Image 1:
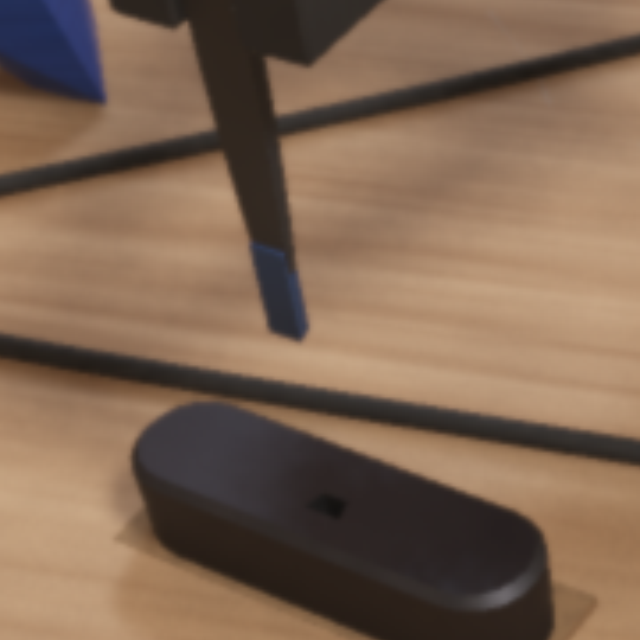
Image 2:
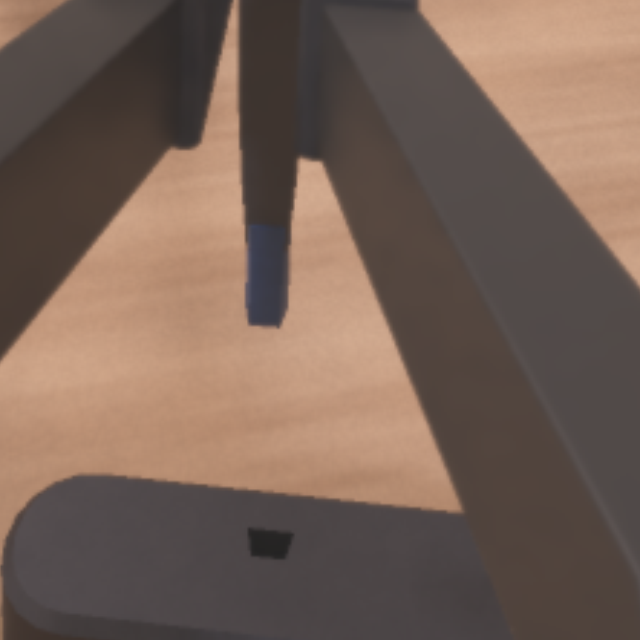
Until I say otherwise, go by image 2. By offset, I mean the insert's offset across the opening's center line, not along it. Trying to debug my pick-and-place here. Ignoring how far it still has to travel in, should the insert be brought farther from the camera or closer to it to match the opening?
Closer
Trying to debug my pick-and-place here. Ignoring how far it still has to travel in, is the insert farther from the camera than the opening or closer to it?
Farther
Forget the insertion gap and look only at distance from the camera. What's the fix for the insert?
Move it toward the camera.
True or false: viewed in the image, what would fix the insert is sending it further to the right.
True
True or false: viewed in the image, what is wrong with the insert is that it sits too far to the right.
False
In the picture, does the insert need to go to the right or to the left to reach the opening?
It needs to go to the right.
